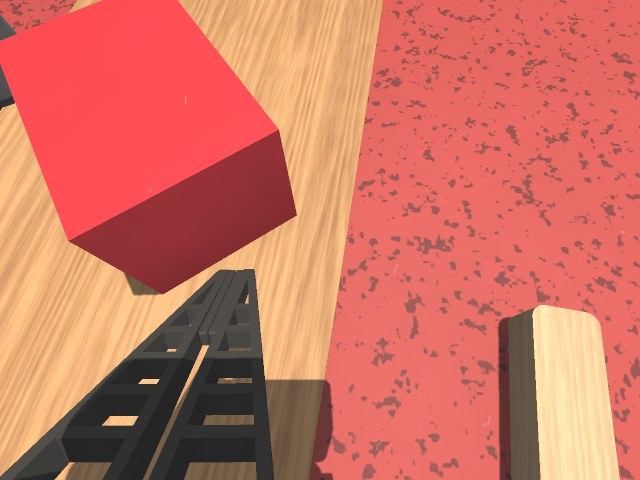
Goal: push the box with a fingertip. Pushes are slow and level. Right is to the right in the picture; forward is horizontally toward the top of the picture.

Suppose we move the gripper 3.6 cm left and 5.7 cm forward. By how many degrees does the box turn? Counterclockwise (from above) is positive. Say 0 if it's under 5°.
0

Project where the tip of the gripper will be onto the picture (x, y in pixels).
[163, 141]
